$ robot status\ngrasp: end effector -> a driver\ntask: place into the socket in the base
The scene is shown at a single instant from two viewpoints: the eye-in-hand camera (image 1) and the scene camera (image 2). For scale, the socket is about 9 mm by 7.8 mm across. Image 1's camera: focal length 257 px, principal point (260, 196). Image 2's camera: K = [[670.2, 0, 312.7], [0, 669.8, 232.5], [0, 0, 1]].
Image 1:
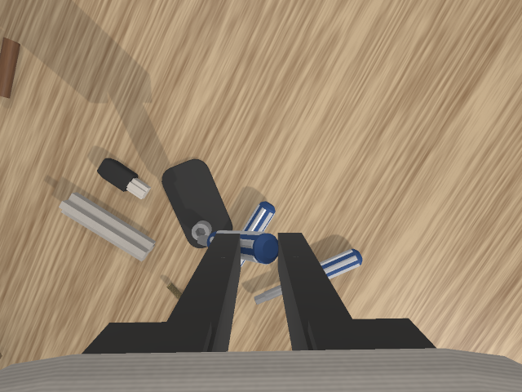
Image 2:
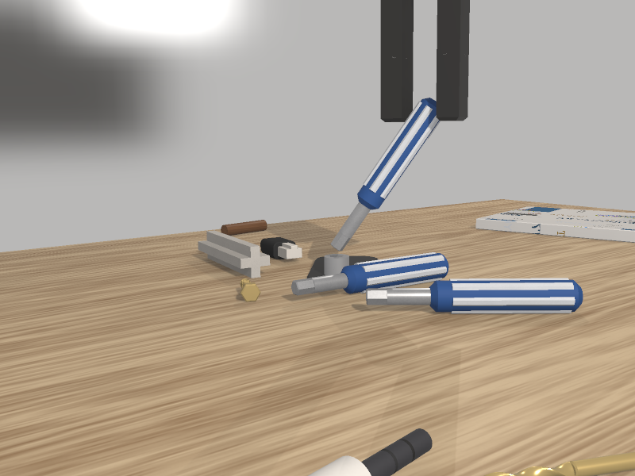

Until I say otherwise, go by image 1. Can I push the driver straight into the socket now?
Not yet. Swing the driver's back end 32 degrees left and 13 degrees down in the image, pivoting on its tip. Twist it 21 degrees counterclockwise, as seen from its back end. Move the driver 1.8 mm left and 4.9 mm up in the image. Then guide it straight in.
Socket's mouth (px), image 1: (200, 232)
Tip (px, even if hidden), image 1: (201, 240)
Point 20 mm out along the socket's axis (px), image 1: (194, 239)
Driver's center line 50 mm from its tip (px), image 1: (226, 243)
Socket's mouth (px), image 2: (336, 256)
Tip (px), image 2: (335, 248)
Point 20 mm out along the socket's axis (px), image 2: (336, 223)
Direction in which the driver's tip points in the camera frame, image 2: [-0.55, 0.82, 0.17]
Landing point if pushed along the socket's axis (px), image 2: (335, 257)
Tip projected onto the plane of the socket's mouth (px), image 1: (202, 237)
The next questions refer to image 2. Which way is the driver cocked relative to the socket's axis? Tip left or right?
Left
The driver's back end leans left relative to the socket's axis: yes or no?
No
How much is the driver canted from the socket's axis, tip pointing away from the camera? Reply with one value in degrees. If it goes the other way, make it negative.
2
